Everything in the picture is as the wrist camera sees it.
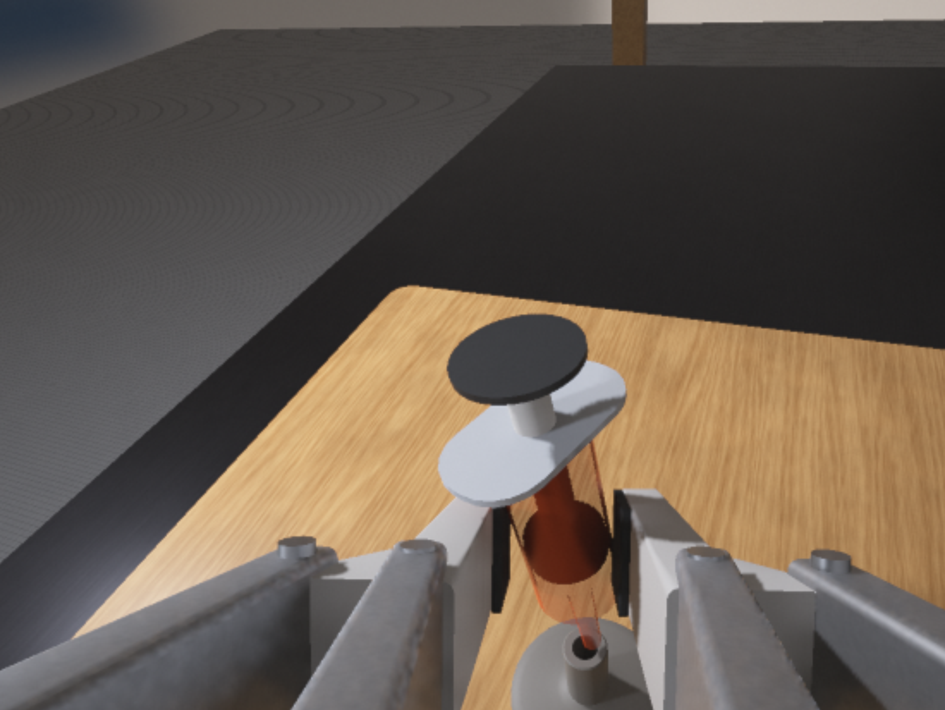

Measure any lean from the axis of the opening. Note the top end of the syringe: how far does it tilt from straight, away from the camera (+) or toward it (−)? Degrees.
3°
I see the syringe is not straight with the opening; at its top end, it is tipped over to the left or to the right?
It is tipped to the left.
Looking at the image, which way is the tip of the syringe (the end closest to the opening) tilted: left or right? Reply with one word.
right
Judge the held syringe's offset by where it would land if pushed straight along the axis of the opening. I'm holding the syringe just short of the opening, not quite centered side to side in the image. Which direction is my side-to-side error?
Rightward.
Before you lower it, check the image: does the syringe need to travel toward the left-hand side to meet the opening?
Yes
